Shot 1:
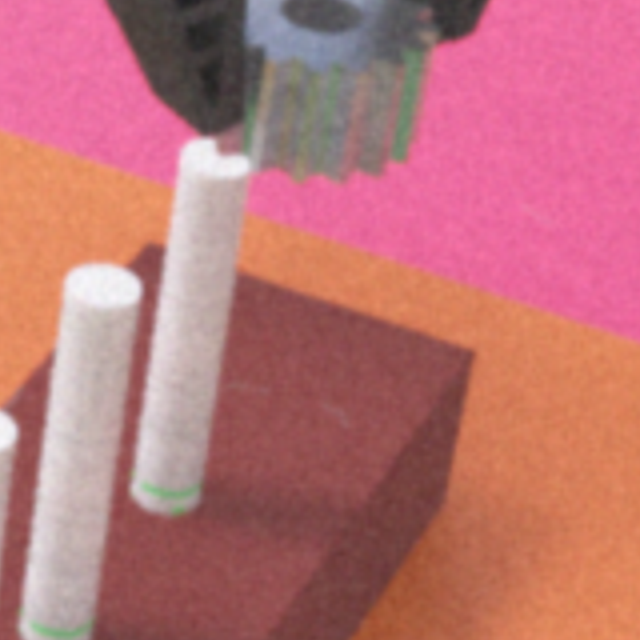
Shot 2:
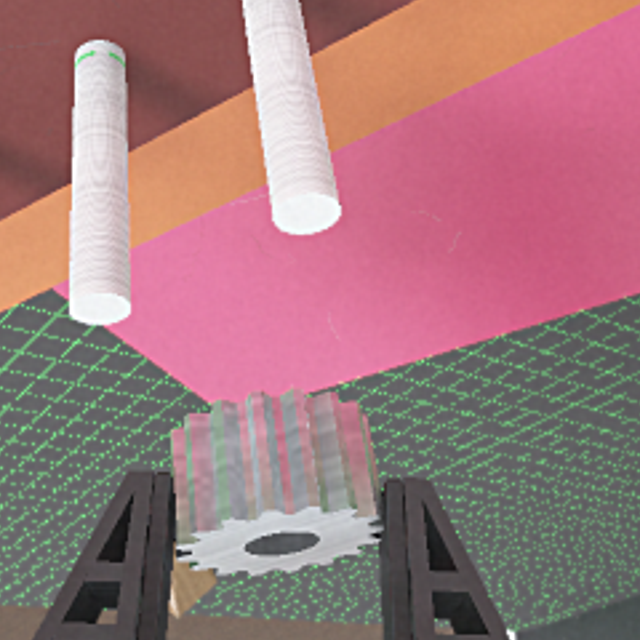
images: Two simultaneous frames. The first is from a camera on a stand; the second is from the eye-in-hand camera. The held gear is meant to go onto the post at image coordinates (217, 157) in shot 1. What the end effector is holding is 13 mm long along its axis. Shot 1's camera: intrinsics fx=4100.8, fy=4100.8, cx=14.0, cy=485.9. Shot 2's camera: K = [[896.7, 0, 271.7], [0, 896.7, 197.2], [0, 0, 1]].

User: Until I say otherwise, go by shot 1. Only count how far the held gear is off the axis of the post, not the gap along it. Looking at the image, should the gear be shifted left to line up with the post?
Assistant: Yes

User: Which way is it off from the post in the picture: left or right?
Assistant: Right

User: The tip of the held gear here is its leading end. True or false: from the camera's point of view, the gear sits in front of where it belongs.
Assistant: True

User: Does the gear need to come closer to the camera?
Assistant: No.
